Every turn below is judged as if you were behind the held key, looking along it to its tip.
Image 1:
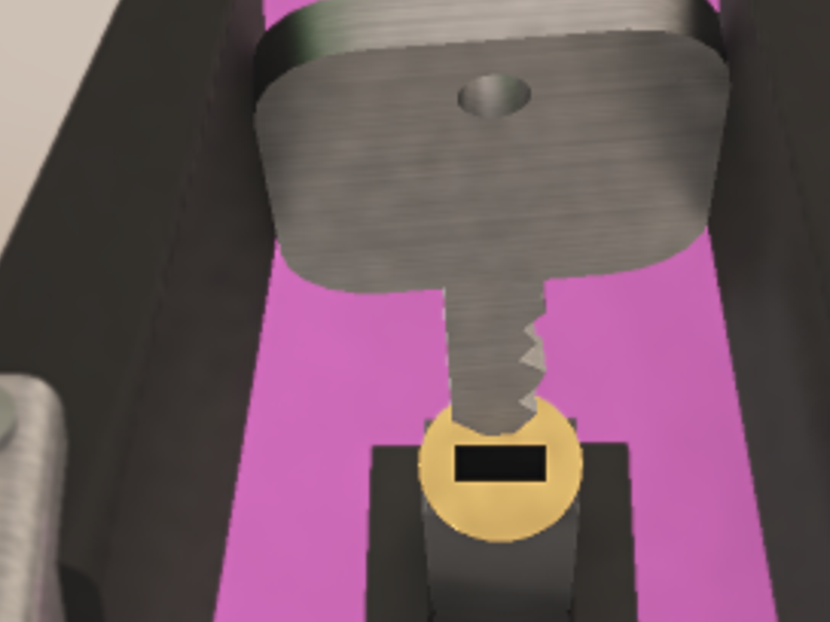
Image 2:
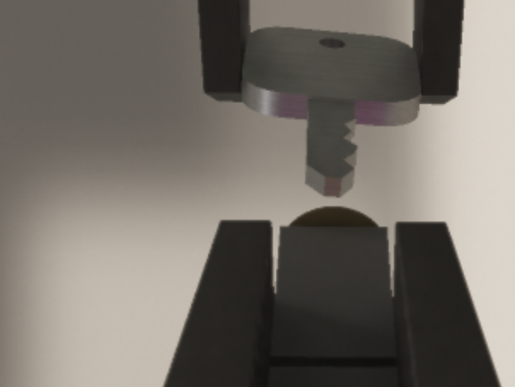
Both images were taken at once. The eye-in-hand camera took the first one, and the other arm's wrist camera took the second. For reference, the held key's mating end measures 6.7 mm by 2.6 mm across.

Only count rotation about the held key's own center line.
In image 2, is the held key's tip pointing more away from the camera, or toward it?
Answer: Toward
